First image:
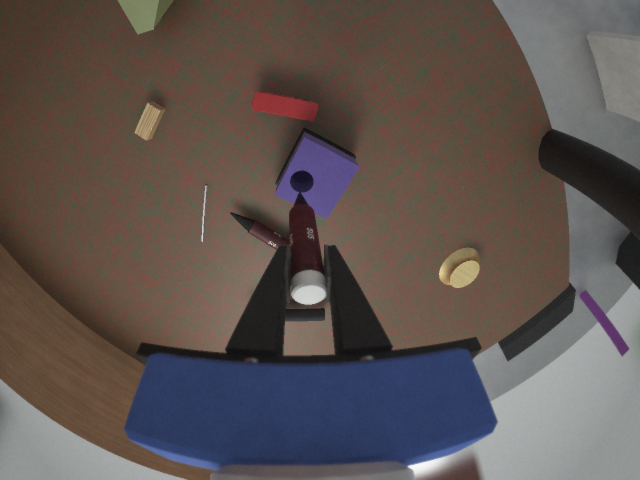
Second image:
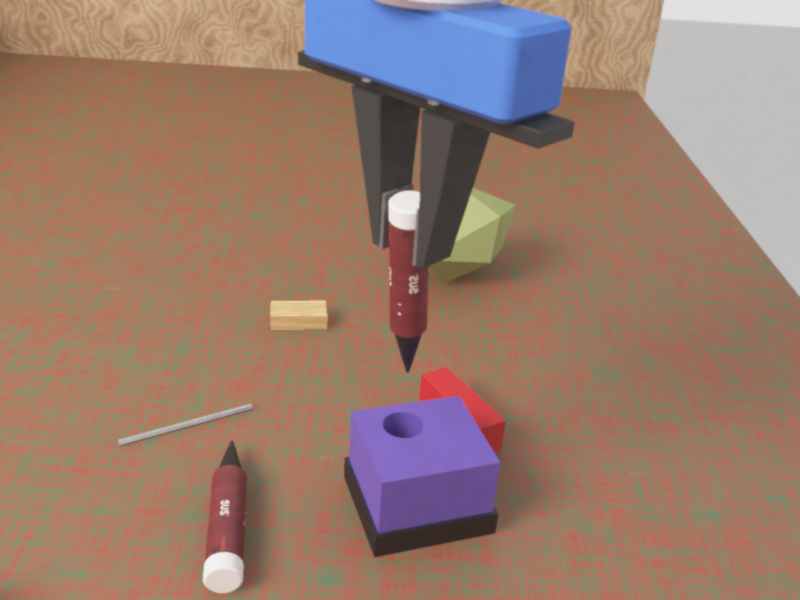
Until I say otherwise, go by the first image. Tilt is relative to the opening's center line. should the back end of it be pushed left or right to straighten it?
left
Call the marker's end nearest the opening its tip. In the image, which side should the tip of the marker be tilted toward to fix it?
Right
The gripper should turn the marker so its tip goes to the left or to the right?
So the tip goes to the right.
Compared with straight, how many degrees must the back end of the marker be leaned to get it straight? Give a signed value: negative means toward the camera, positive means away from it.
-7.8°
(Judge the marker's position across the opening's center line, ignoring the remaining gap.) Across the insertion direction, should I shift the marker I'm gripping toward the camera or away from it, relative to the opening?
I should shift it away from the camera.
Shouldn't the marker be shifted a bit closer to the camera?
No
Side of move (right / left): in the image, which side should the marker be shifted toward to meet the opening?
Right
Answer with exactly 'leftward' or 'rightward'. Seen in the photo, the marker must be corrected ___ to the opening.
rightward
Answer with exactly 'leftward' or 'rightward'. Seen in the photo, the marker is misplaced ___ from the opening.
leftward
